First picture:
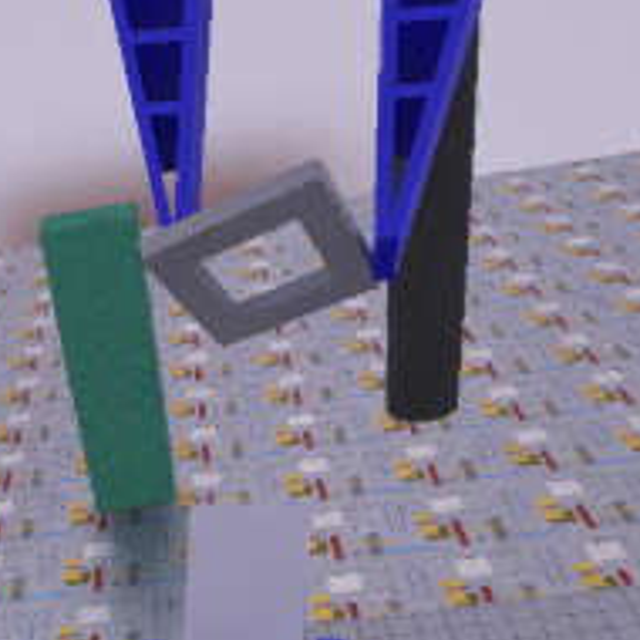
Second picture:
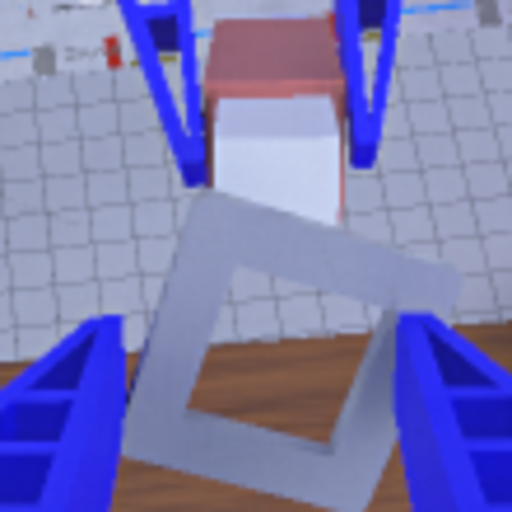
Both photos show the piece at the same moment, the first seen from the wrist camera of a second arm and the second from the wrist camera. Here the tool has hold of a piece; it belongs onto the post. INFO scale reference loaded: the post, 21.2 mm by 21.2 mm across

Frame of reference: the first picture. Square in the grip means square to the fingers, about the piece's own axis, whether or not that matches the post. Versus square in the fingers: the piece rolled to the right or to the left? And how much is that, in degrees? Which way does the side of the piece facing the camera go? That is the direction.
20 degrees left
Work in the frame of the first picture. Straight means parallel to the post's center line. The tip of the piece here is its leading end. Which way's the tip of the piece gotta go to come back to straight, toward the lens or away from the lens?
Away
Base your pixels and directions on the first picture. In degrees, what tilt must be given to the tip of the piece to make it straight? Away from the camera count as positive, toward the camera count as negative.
+2°
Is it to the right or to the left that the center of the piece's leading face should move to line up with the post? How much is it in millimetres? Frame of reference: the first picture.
0.4 mm left
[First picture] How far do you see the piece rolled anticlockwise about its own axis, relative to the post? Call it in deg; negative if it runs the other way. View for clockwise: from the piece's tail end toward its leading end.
-20
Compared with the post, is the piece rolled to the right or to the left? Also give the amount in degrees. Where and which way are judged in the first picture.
20 degrees left
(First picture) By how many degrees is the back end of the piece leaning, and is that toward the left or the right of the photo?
8°, toward the left.
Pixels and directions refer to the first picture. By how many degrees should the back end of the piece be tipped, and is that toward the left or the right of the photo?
8°, toward the right.
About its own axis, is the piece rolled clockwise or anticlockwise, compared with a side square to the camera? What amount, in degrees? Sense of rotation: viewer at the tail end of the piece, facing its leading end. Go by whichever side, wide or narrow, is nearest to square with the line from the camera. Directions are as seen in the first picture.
19 degrees clockwise
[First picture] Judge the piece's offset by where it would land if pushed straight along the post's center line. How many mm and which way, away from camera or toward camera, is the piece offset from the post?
6.3 mm away from the camera.
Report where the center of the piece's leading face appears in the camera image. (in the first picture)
(265, 273)
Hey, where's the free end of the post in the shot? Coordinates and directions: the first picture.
(252, 524)
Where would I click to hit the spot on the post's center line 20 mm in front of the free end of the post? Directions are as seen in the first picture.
(257, 423)
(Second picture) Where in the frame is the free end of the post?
(276, 201)
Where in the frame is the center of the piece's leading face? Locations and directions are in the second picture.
(281, 353)
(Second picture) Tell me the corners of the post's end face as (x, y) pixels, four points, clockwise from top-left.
(213, 139), (340, 137), (337, 261), (215, 263)
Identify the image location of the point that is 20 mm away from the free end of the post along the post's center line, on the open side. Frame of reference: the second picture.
(277, 235)
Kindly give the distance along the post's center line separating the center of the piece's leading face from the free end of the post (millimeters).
54.3
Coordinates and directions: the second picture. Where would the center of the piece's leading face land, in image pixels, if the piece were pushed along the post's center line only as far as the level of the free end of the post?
(276, 238)
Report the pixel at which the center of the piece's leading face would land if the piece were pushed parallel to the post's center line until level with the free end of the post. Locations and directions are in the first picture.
(254, 535)
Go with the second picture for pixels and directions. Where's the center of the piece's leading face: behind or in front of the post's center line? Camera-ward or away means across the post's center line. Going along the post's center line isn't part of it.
Behind
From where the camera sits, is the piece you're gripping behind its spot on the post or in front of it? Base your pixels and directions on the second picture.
Behind
